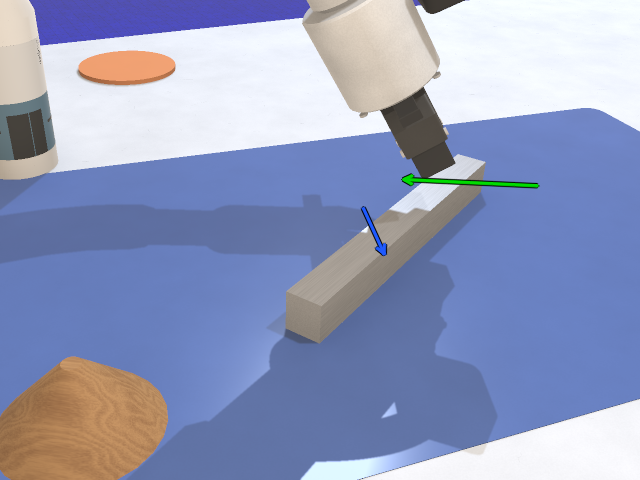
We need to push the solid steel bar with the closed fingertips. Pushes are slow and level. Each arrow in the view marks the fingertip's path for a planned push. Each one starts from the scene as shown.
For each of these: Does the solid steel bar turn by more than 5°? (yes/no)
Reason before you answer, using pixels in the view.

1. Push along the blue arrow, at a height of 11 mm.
Center of mass: [400, 233]
Path: [363, 208] to [384, 253]
Looking along the push, its line passes 15 mm right of the center of mass.
Pushing on the right turns it counterclockwise.
Answer: yes

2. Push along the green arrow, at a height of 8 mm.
Center of mass: [400, 233]
Path: [537, 185] to [403, 179]
Looking along the push, its line passes 82 mm right of the center of mass.
Pushing on the right turns it counterclockwise.
Answer: yes
